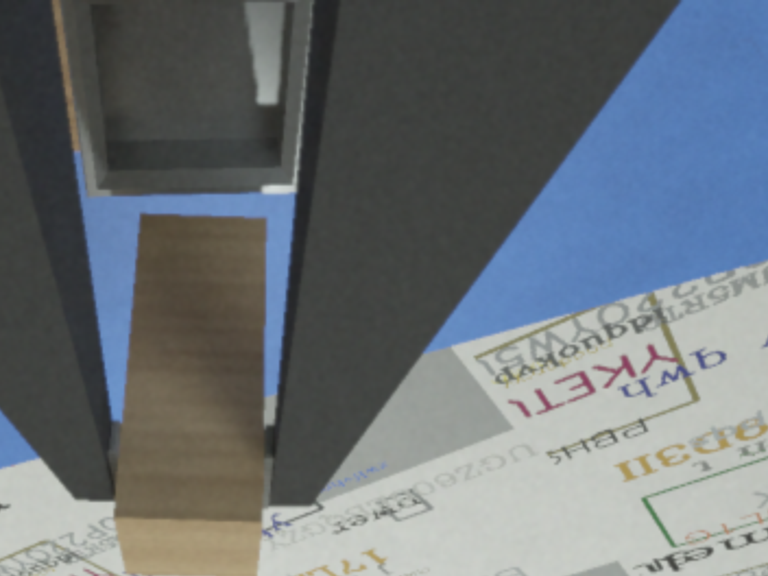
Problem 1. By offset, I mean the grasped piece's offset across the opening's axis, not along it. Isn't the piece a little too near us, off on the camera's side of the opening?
No

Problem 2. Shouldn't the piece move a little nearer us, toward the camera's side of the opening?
Yes

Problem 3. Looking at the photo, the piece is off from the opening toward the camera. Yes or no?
No

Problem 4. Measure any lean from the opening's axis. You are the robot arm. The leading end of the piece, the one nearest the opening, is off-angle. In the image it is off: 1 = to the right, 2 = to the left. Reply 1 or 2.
1

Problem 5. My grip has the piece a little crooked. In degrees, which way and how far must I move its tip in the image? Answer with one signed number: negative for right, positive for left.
5°

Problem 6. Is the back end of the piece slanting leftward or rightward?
It slants leftward.

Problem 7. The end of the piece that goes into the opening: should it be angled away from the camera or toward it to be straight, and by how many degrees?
Away from the camera, 4°

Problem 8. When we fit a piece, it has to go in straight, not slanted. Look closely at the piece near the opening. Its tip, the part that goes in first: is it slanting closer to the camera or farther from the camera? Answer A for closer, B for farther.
A
